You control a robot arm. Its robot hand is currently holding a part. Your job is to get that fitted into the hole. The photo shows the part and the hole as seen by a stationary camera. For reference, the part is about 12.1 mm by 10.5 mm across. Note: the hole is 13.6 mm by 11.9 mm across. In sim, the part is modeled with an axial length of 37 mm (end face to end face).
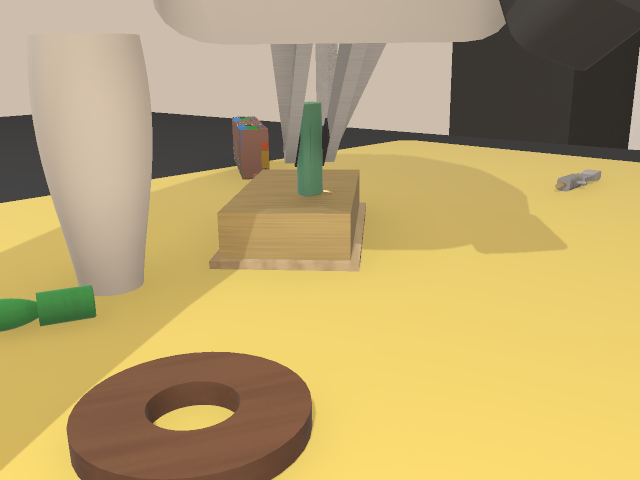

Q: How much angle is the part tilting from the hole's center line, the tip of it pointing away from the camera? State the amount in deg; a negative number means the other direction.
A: 0
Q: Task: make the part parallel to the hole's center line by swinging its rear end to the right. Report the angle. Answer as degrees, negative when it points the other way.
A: 0
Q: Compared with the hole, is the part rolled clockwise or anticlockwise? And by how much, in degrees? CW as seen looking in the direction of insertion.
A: Clockwise, 3°
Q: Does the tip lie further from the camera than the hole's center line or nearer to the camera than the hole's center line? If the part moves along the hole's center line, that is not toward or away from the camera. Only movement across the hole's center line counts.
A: Nearer
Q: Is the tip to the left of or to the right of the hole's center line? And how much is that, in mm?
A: Left, 3.4 mm
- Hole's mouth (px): (318, 193)
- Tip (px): (310, 193)
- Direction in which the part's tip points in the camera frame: [0.01, 0.96, 0.27]
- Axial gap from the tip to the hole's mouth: 2.5 mm
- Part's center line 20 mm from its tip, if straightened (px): (309, 144)
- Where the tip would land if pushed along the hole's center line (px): (310, 199)
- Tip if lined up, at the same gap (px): (318, 187)
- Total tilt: 0°
